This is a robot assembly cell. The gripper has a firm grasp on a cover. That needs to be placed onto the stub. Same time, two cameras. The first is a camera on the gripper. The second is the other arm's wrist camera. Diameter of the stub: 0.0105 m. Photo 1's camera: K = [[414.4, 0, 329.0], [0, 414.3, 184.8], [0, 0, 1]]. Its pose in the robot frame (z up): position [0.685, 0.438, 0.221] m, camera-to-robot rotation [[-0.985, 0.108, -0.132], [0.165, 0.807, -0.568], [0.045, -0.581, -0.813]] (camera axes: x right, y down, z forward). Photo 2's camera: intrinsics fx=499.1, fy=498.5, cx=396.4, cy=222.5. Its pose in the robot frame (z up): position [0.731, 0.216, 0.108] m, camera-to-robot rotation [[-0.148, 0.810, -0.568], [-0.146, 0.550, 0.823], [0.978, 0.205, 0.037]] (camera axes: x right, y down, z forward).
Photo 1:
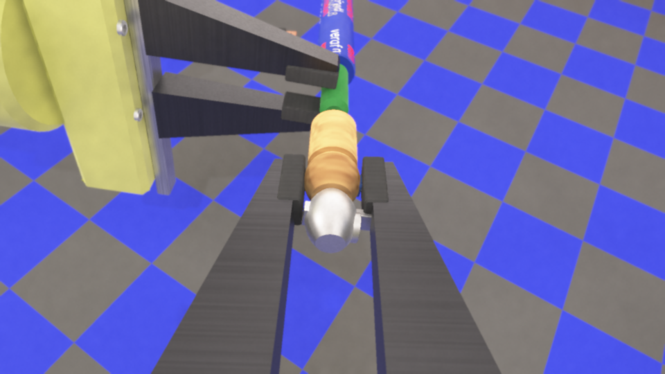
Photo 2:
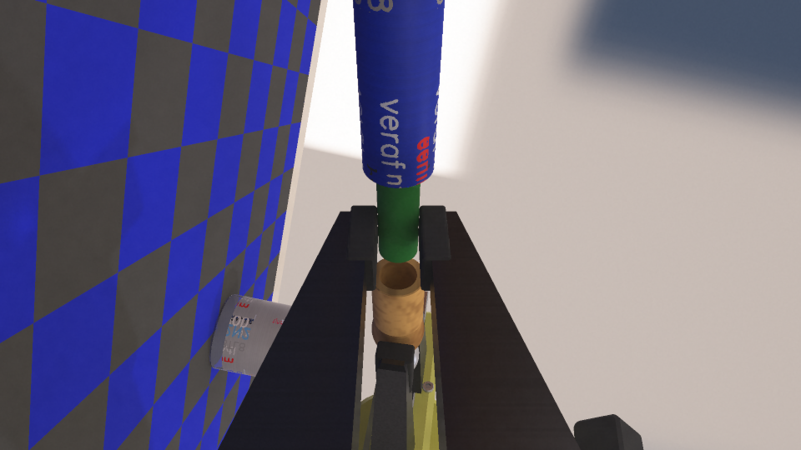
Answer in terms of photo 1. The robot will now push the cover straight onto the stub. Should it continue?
Yes. It's lined up and straight, so guide it straight on.
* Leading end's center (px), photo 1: (333, 128)
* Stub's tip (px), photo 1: (334, 113)
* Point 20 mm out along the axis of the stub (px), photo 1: (333, 148)
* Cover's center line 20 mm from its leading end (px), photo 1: (332, 167)
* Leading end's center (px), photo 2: (398, 274)
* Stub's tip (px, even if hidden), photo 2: (398, 253)
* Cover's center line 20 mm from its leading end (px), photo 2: (397, 316)
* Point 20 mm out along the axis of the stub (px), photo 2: (398, 298)
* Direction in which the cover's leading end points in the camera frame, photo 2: [0.00, -0.72, -0.69]
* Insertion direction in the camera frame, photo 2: [0.00, -0.72, -0.69]
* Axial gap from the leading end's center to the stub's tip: 8.9 mm
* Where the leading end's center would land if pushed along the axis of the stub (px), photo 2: (398, 253)
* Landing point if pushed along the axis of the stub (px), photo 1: (334, 113)

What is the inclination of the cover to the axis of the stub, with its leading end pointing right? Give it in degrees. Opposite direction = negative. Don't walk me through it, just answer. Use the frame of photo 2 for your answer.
0

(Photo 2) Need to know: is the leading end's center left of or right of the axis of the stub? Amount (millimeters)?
0.0 mm
